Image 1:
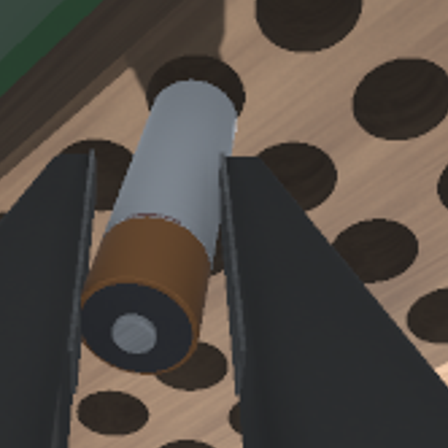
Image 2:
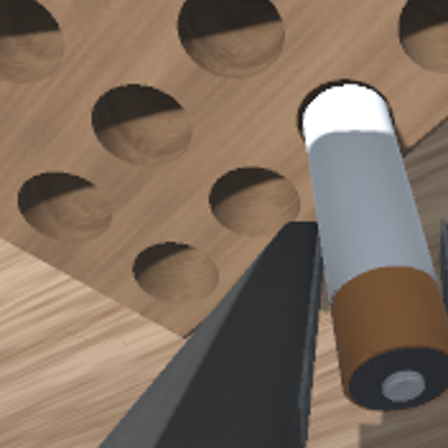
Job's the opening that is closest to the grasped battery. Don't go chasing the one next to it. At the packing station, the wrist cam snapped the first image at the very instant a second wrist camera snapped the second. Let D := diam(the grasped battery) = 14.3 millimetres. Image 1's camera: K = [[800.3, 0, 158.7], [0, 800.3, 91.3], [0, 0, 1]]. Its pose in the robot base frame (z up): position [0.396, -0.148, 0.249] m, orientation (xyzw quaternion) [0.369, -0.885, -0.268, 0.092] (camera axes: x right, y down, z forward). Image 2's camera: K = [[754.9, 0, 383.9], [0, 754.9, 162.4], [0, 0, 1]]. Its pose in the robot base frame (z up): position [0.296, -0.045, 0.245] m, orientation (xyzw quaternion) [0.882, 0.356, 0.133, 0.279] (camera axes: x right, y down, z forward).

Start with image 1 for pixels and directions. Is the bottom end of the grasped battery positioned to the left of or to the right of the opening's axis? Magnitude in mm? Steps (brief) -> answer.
Tip at (194, 117), opening at (195, 97)
Gap along the axis ≈ 2.7 mm
Pushed straight in, it lands at (194, 108)
Its miss has a component of 1.5 px left
Scale that way ≈ 5.94 px/mm
Offset = 1.5 / 5.94 = 0.3 mm
=> left, 0.3 mm
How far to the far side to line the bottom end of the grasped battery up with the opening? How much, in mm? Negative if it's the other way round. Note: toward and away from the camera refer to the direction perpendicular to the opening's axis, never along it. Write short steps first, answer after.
Image 1: tip at (194, 117), opening at (195, 97)
Image 2: tip at (346, 119), opening at (345, 121)
Let g be the gap along the axis, d the offset away from image 1's camera, and s the offset to the right in image 1
s ≈ -0.3 mm
In image 1 it looks 3.3 mm out along the axis: 0.55 g + 0.84 d = 3.3
In image 2 it looks -0.5 mm out along the axis: 0.54 g - 0.84 d + 0.06 s = -0.5
Solving: g = 2.6 mm, d = 2.2 mm
=> -2.2
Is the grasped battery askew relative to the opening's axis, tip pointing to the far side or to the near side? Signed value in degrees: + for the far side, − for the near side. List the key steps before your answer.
If it were straight, the grasped battery would be seen about 35° from end-on
It's seen about 29° from end-on
Its back end leans 35 - 29 = 6° to the near side, so its tip points to the far side
=> 6
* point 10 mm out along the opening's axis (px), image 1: (195, 132)
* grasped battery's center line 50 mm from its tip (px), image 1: (135, 329)
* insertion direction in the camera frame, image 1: [0.03, -0.54, 0.84]
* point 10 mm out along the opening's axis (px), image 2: (345, 155)
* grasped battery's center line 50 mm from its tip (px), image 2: (402, 381)
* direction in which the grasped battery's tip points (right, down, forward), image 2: [-0.17, -0.66, 0.73]
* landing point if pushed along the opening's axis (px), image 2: (346, 110)
